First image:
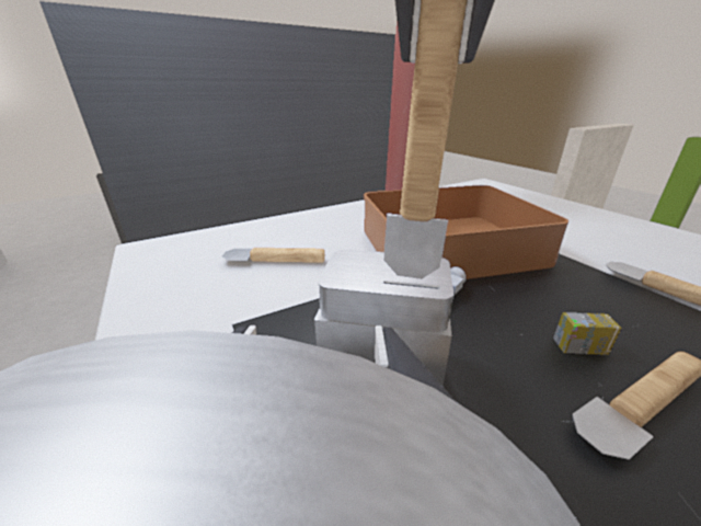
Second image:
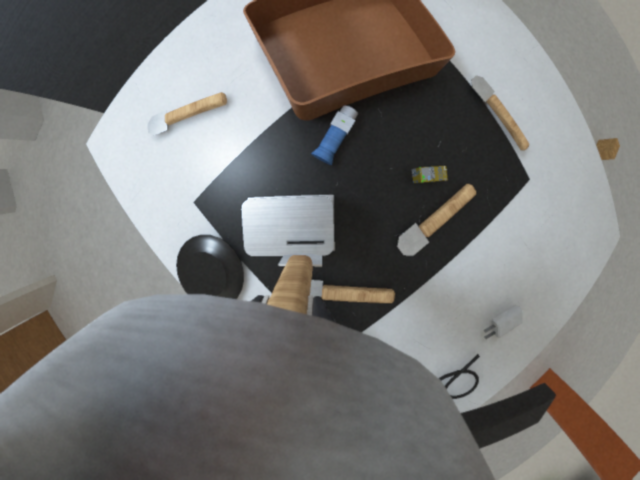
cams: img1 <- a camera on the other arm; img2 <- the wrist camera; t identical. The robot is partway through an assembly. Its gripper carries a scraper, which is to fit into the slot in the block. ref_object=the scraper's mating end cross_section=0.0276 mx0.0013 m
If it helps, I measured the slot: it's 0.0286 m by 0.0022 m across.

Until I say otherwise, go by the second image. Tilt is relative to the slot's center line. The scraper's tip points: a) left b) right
a
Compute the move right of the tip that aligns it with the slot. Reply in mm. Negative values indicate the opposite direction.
1.0
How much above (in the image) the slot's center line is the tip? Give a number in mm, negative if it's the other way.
-6.9
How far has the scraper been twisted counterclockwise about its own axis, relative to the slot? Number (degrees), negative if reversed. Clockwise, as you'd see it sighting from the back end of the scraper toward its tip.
-2
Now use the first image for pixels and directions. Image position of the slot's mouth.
[411, 284]
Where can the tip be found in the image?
[409, 277]
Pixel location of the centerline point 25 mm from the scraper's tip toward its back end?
[415, 231]
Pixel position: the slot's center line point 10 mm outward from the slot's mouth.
[412, 268]
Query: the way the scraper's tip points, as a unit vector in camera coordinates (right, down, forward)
[-0.03, 0.89, 0.45]
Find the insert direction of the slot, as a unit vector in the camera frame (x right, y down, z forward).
[0.00, 0.89, 0.46]
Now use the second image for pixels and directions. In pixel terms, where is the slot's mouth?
[305, 242]
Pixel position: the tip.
[303, 253]
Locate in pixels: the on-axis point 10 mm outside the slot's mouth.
[304, 245]
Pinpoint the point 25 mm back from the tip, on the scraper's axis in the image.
[301, 262]
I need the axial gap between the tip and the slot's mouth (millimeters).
8.7
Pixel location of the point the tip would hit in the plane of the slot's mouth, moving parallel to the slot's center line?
[304, 251]
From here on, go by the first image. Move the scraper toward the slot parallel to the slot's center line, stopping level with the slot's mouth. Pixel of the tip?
[408, 291]
